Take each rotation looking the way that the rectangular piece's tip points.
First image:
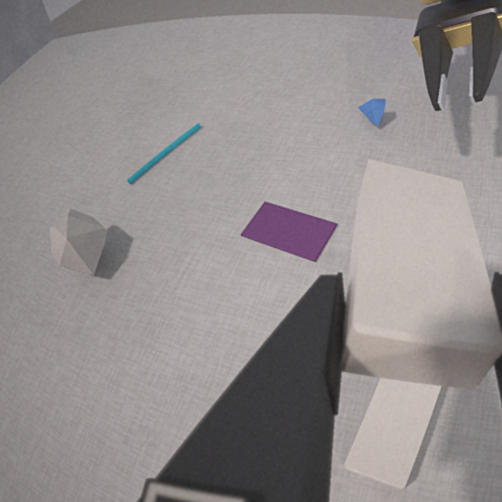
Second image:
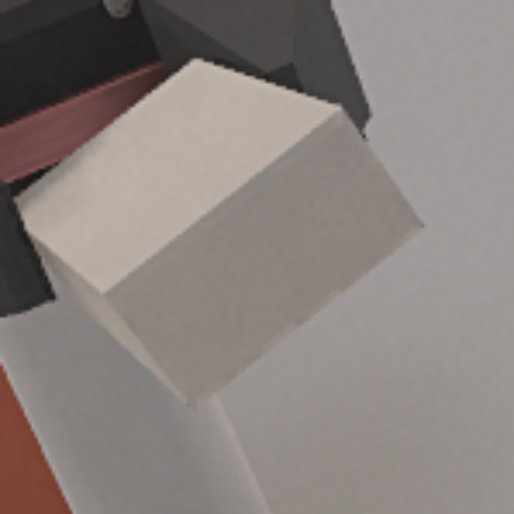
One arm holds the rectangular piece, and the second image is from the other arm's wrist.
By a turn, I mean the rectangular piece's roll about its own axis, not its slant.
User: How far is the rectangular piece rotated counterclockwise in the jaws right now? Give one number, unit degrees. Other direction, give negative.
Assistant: -15
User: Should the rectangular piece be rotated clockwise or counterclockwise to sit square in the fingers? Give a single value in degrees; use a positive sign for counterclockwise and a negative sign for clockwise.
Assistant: 15
